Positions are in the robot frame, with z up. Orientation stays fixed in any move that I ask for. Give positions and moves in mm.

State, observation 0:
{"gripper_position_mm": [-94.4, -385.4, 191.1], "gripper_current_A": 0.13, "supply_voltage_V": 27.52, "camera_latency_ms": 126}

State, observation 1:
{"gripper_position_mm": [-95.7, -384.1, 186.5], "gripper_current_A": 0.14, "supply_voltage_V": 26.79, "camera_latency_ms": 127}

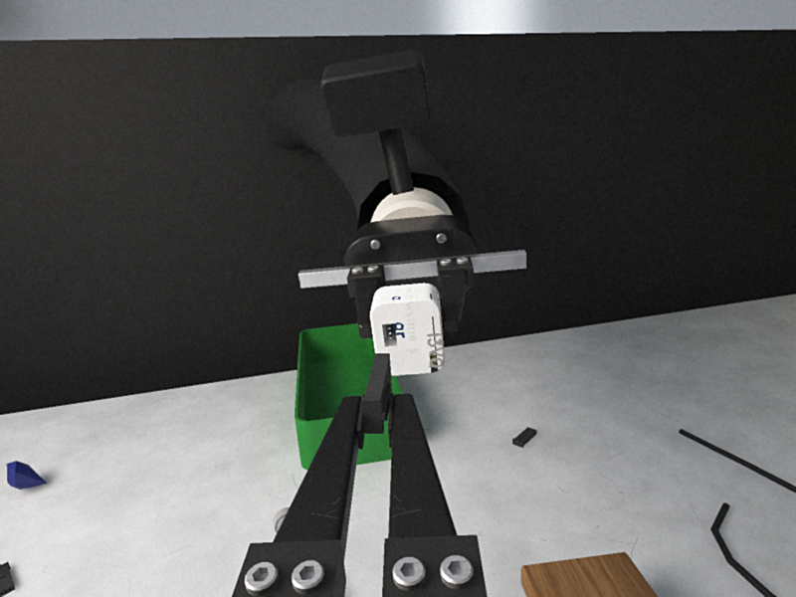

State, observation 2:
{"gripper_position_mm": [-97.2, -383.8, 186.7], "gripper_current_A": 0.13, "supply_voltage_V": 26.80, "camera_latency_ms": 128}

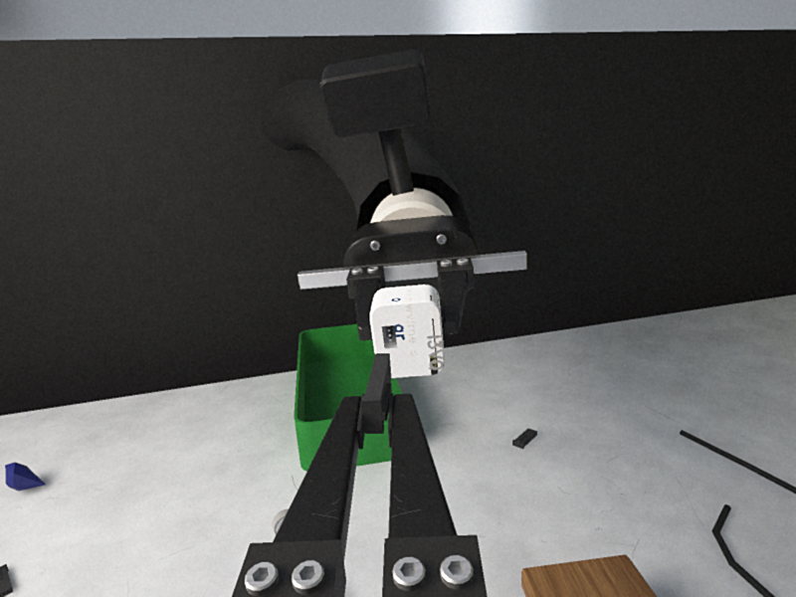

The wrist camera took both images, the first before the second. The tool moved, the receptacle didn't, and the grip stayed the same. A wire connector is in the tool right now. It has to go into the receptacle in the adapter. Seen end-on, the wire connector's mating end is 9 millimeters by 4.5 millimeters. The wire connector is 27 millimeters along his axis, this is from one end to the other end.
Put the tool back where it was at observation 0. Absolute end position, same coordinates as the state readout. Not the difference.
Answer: [-94.4, -385.4, 191.1]
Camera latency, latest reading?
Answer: 128 ms
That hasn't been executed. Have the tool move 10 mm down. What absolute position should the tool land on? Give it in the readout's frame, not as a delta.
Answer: [-97.2, -383.8, 176.7]
